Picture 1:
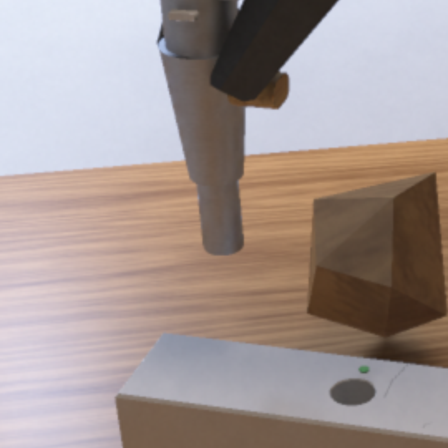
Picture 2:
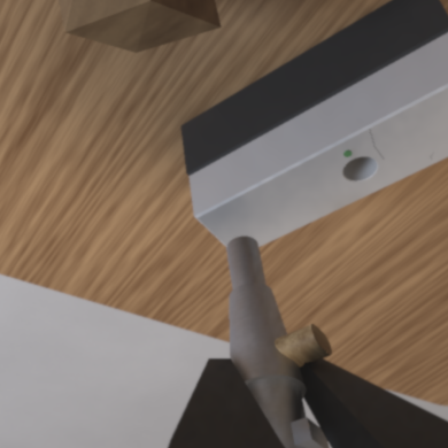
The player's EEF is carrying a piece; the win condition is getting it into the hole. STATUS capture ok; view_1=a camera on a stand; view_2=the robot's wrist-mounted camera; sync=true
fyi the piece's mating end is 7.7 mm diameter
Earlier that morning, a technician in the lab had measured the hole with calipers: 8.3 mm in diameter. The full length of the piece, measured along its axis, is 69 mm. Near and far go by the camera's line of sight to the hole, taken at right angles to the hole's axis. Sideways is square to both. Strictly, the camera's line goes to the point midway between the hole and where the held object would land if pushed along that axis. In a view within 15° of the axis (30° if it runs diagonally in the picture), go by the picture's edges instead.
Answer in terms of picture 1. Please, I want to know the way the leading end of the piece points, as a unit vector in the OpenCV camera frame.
[-0.01, 0.85, 0.52]
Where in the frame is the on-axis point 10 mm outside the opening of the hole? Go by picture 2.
(370, 197)
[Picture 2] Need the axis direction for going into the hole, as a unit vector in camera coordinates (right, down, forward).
[0.00, -0.74, 0.68]
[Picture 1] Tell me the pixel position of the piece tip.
(223, 246)
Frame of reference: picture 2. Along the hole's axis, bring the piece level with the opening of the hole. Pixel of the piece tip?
(232, 190)
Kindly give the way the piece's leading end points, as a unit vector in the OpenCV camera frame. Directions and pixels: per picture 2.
[0.00, -0.74, 0.68]
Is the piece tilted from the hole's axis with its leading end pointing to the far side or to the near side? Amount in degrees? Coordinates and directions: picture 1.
0°
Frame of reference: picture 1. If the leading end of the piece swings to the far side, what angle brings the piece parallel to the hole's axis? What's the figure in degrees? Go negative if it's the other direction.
0
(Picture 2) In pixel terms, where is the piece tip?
(242, 246)
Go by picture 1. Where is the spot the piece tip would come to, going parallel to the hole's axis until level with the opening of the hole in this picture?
(232, 332)
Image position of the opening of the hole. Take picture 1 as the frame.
(353, 391)
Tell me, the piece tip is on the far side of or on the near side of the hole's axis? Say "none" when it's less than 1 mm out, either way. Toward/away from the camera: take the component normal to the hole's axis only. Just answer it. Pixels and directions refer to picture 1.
Far side
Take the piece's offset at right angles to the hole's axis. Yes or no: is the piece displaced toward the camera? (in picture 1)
No
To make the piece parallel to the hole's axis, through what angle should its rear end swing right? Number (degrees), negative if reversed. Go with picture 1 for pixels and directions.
0
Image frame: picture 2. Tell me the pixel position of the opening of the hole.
(360, 169)
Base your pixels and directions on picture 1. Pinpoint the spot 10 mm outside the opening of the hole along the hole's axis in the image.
(350, 346)
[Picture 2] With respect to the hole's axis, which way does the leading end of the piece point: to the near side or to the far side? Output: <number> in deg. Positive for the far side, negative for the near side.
0
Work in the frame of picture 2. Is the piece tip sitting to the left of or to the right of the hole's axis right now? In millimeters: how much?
32.0 mm left
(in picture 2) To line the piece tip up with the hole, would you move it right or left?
Right
